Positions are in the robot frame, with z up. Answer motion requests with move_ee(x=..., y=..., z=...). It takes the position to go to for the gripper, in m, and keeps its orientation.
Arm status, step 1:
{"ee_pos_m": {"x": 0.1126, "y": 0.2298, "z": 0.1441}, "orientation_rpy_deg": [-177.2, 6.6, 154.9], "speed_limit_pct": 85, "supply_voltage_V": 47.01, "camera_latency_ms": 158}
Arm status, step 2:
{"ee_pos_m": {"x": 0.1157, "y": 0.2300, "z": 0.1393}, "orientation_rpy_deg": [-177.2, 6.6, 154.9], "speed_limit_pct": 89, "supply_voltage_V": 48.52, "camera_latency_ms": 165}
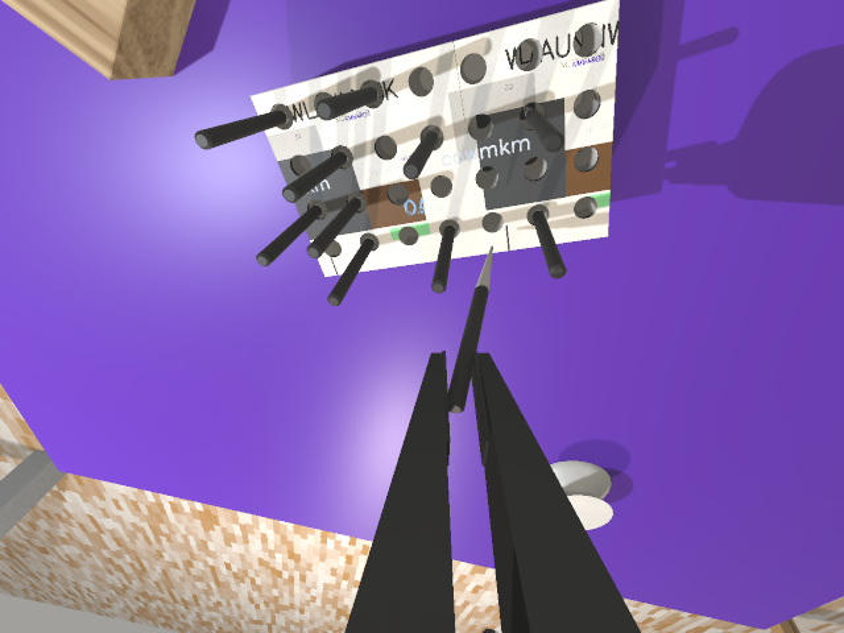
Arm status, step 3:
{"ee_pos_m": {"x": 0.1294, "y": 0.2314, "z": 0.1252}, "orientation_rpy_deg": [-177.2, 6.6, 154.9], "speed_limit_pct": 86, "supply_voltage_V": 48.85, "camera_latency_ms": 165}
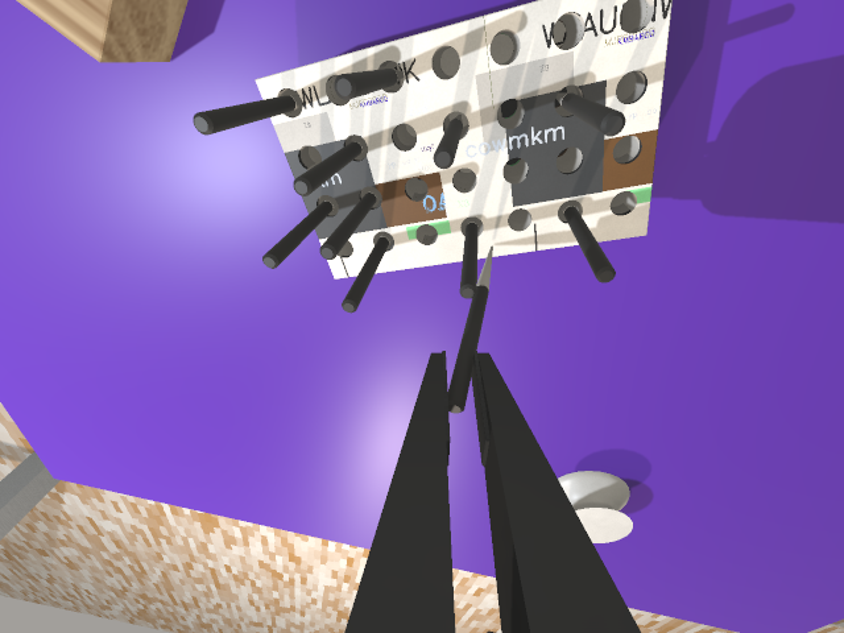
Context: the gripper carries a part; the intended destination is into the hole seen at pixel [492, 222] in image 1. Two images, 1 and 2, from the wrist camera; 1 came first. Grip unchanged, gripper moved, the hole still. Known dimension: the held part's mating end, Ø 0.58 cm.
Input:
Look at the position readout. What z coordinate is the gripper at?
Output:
0.1252 m
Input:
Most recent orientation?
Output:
[-177.2, 6.6, 154.9]
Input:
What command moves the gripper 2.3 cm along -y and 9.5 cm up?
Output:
move_ee(x=0.1294, y=0.2084, z=0.2202)
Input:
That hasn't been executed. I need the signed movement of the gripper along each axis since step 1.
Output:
{"x": 0.0168, "y": 0.0016, "z": -0.0189}
